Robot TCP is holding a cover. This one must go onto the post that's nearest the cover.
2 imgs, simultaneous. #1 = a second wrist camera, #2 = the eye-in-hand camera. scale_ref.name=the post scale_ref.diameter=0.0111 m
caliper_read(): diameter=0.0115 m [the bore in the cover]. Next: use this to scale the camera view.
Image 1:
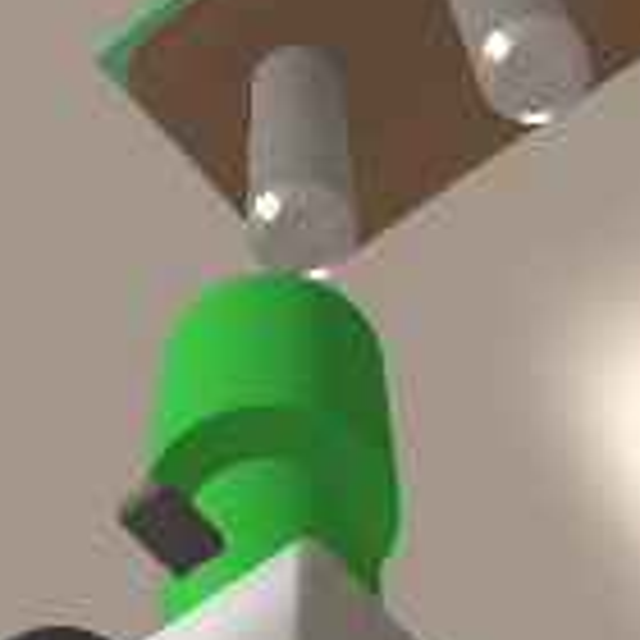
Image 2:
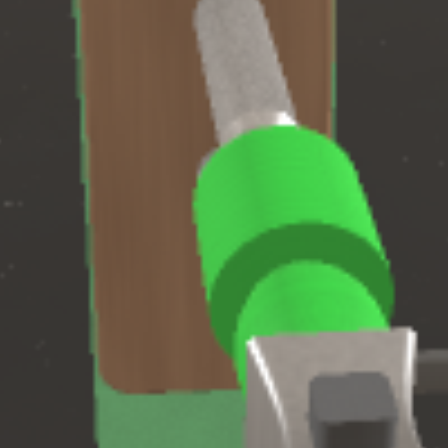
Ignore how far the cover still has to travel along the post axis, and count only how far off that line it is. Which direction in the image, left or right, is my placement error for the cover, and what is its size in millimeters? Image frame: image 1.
Left, 3.1 mm
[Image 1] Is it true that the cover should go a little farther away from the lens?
No
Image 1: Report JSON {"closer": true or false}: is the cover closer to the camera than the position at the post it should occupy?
{"closer": false}
